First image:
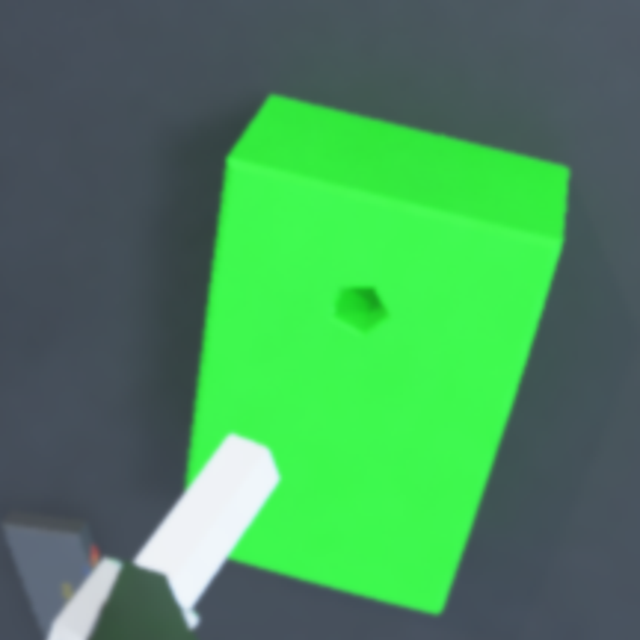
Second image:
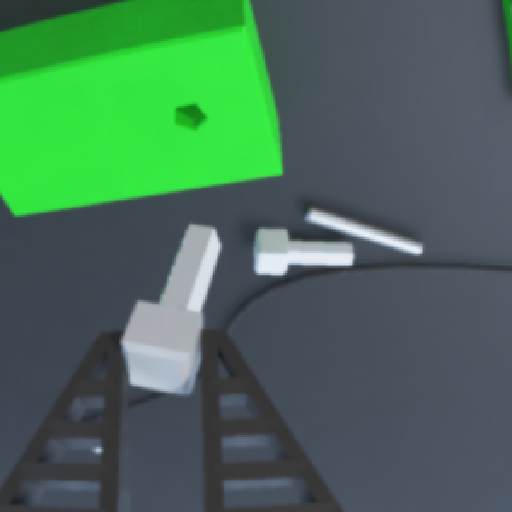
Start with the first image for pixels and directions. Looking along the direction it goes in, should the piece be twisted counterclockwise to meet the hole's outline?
Yes.
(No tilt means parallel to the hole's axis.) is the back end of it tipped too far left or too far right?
left
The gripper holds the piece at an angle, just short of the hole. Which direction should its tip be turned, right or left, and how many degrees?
Left, 10 degrees
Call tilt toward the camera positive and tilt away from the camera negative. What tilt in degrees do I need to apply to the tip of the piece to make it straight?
-10°
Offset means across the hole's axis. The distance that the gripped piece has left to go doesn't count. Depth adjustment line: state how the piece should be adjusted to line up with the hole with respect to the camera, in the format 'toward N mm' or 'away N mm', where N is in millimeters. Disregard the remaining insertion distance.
away 4.9 mm
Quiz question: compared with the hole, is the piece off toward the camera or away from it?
Toward it
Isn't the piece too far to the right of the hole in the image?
No
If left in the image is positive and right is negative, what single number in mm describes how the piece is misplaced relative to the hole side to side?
+5.6 mm
